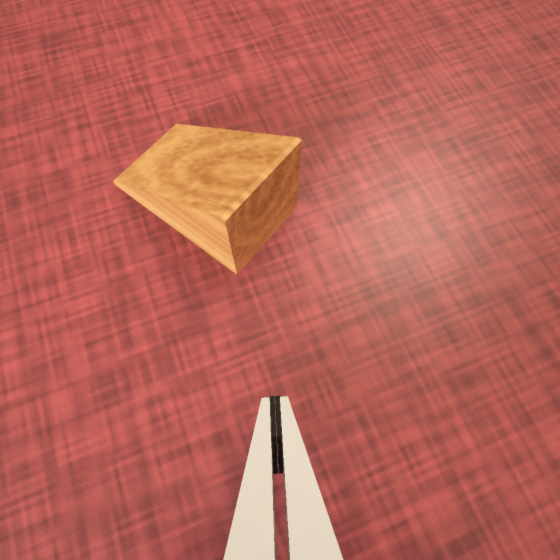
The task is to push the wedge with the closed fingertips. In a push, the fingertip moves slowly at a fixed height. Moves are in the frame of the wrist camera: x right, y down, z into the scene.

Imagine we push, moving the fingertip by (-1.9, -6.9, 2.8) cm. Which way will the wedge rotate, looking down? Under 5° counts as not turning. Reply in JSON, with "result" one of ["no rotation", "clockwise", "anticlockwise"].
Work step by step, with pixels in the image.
The push goes from (275, 414) to (228, 219).
In the image, it goes mostly up.
The center of mass is at (218, 188).
The push's line passes through the center of mass.
Pushing up, through the center of mass, slides it with almost no turn.
Answer: {"result": "no rotation"}
